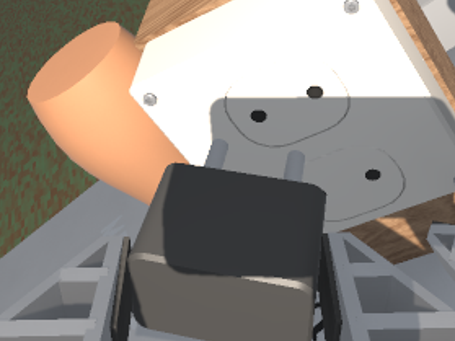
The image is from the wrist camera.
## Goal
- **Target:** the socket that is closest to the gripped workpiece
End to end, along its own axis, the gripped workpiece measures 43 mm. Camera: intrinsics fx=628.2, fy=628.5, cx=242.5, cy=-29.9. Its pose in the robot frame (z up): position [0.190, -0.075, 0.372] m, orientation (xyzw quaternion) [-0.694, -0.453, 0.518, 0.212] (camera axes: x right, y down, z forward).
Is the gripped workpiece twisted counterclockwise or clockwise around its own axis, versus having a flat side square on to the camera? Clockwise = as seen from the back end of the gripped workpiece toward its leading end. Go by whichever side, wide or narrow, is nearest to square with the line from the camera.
counterclockwise
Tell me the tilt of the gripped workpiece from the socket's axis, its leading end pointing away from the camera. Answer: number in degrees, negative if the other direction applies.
1.4
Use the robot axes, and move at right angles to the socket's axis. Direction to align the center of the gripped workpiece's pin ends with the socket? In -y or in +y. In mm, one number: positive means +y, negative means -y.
0.6
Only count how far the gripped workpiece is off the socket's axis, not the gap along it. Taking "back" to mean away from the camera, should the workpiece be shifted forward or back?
back
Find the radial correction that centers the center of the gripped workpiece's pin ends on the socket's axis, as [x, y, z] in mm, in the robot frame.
[0.1, 0.6, -12.1]
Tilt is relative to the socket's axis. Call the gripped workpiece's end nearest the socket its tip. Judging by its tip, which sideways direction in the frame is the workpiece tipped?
Right
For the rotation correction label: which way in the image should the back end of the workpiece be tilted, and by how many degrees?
Right, 7.0°
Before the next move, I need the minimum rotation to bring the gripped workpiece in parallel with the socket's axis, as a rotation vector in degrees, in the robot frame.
[1, 5, 5]
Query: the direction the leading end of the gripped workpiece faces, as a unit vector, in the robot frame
[-0.97, 0.24, -0.09]
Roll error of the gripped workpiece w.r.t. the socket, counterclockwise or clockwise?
clockwise
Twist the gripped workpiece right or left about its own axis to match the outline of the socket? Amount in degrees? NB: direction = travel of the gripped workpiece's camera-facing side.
32.6° left
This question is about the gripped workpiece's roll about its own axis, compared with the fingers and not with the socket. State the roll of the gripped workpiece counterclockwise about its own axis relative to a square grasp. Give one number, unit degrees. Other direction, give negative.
-0.3
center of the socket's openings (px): x=286, y=104
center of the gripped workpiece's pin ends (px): x=258, y=149
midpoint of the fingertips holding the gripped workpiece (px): x=226, y=258
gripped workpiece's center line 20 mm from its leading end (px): x=242, y=213
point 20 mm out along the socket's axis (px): x=285, y=154
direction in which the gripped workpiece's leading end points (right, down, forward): [0.19, -0.45, 0.87]
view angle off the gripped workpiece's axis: 43.9°
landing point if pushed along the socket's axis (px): x=263, y=76
